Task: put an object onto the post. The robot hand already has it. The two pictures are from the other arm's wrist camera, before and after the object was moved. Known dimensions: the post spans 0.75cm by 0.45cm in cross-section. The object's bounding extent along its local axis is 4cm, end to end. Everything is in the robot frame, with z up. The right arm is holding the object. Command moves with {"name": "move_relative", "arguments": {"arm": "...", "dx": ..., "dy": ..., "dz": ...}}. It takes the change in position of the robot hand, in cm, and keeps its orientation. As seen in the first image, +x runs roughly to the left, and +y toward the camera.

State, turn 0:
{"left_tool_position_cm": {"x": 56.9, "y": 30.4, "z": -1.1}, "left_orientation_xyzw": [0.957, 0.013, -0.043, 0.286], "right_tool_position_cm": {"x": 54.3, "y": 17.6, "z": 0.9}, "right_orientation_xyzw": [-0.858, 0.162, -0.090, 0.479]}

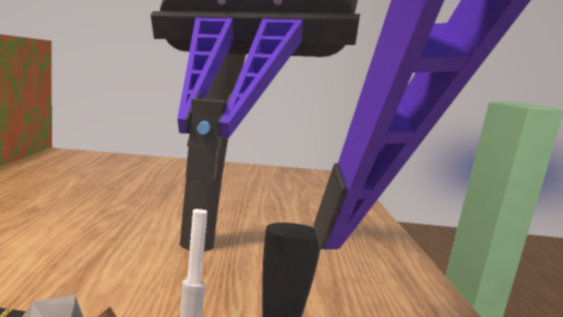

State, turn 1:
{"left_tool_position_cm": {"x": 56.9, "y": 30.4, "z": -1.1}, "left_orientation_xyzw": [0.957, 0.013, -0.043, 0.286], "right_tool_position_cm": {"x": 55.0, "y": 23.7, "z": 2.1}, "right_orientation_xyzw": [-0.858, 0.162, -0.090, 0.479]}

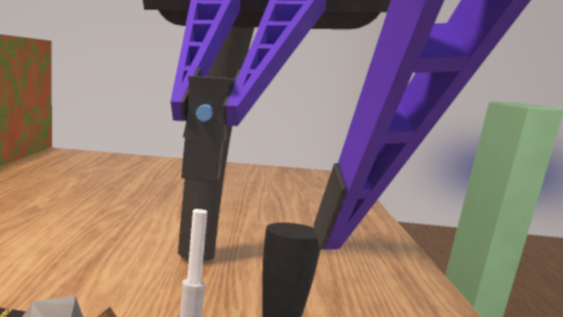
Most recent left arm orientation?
[0.957, 0.013, -0.043, 0.286]

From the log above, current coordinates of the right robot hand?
{"x": 55.0, "y": 23.7, "z": 2.1}
